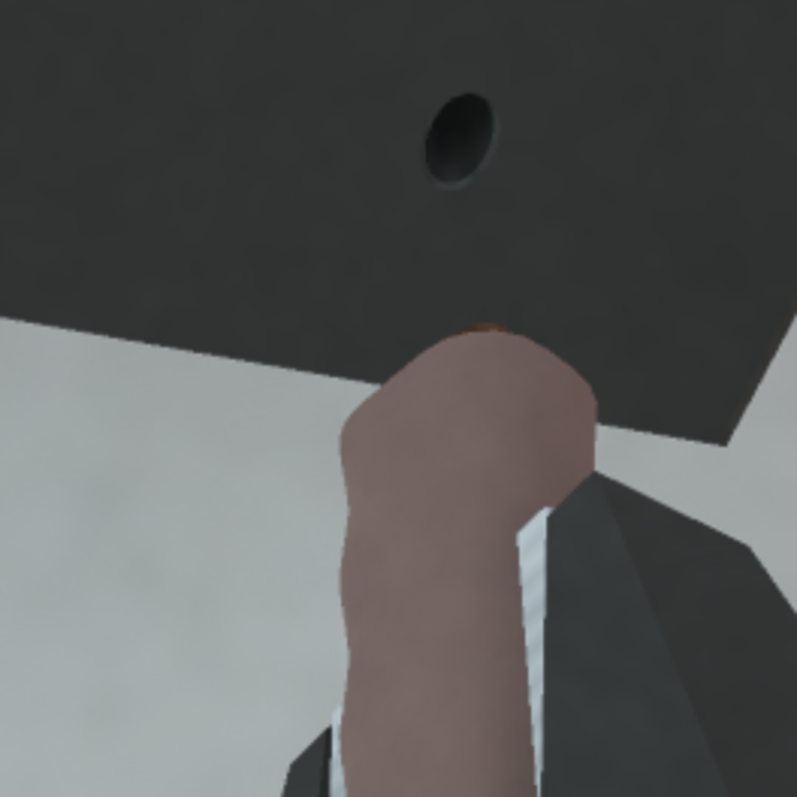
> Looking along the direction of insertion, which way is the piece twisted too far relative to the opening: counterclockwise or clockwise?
clockwise

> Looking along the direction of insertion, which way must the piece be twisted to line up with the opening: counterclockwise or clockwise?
counterclockwise

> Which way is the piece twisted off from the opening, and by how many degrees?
Clockwise, 28°

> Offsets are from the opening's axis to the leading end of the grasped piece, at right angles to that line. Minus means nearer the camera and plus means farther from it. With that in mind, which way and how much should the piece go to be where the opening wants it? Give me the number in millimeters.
+1.6 mm

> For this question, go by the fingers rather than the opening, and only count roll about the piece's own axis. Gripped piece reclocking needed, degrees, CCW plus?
+9°

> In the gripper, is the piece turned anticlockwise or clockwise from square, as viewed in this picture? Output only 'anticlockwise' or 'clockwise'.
clockwise
